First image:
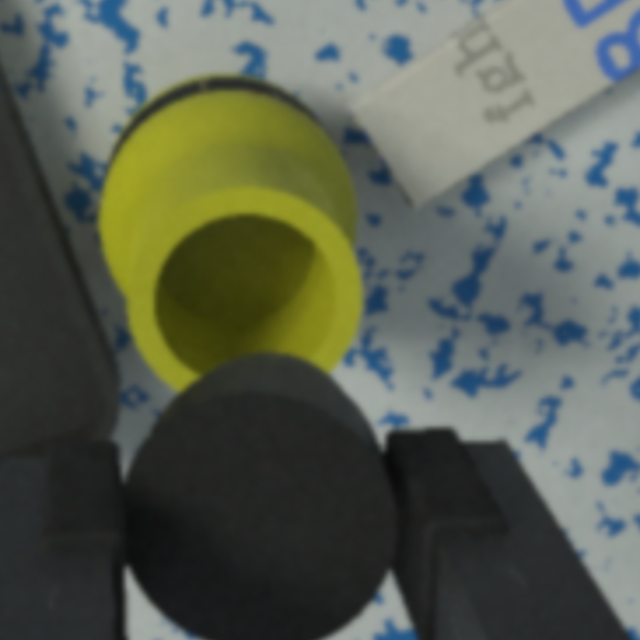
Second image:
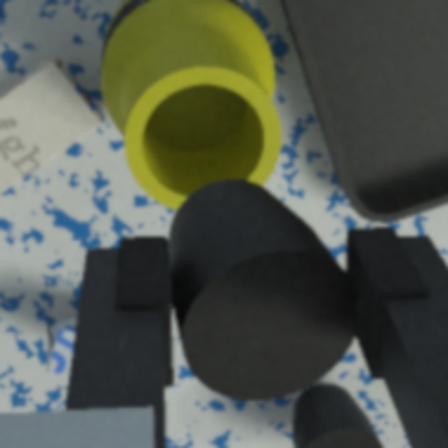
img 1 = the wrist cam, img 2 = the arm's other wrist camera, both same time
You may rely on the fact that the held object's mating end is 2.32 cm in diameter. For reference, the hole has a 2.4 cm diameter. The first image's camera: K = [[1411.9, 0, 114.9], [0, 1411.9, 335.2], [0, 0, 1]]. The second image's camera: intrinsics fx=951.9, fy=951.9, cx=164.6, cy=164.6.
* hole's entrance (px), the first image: (244, 301)
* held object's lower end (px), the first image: (270, 436)
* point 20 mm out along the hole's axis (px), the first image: (255, 355)
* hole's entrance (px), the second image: (203, 142)
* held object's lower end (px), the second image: (226, 230)
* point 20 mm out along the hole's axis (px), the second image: (213, 184)
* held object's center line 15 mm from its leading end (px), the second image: (252, 286)
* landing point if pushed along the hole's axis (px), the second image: (202, 136)
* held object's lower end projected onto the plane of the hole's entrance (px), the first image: (245, 310)
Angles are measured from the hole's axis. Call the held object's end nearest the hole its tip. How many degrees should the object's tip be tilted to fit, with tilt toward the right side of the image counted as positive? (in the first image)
-7°
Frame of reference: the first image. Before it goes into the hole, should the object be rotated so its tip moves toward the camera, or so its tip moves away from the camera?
It should be rotated so its tip moves toward the camera.
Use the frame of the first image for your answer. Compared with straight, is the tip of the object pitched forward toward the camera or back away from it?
The tip is pitched back away from the camera.
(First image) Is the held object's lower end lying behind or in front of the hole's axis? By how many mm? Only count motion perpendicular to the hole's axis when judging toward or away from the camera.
1 mm behind
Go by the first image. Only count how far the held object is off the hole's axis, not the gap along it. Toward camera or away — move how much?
1 mm toward the camera.
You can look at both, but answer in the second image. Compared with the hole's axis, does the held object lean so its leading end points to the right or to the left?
left
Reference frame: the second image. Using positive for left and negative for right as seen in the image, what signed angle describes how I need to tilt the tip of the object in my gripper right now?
-6°
